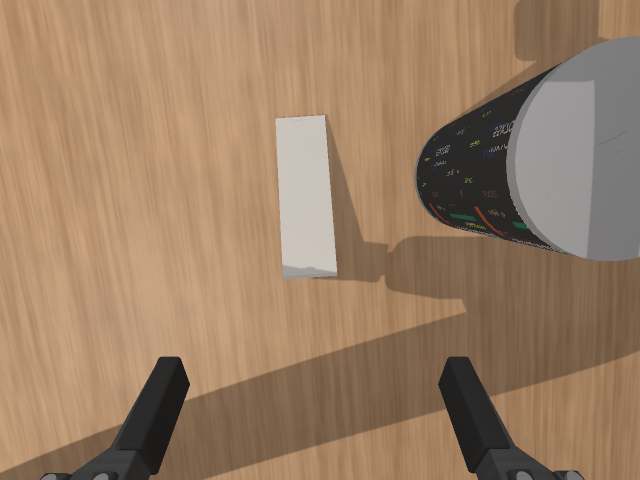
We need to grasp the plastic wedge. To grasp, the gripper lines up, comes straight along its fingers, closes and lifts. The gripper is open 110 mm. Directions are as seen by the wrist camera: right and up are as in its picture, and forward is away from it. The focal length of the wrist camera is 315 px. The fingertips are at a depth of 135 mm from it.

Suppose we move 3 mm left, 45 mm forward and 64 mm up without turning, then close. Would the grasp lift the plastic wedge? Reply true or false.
false

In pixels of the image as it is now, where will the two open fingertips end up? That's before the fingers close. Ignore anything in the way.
(213, 226) and (405, 227)

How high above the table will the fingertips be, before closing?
39 mm

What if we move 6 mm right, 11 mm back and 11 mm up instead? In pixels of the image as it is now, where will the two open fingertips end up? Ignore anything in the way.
(189, 354) and (469, 354)

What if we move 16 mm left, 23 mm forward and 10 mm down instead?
(173, 370) and (392, 370)

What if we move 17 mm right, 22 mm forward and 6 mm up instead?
(238, 339) and (458, 340)

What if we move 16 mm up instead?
(186, 333) and (442, 333)
